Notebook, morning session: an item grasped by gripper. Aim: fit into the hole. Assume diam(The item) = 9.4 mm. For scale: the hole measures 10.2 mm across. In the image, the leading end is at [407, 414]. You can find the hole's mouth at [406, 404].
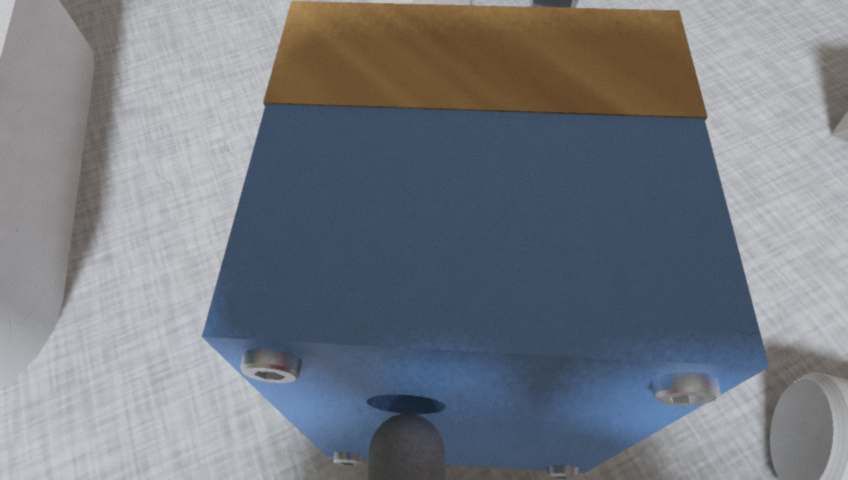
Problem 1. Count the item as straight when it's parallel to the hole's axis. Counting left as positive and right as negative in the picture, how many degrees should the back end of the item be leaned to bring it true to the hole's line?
4°

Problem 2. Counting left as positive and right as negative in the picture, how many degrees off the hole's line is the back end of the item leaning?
-4°
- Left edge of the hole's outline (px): [366, 402]
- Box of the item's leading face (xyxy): [399, 413, 414, 416]
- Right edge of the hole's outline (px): [446, 407]
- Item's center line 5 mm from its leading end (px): [406, 456]
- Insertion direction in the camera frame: [0.06, -0.86, 0.50]
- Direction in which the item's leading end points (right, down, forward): [0.00, -0.86, 0.52]
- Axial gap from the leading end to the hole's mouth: 1 mm
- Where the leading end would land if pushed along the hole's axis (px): [407, 404]
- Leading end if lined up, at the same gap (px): [405, 415]
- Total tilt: 4°
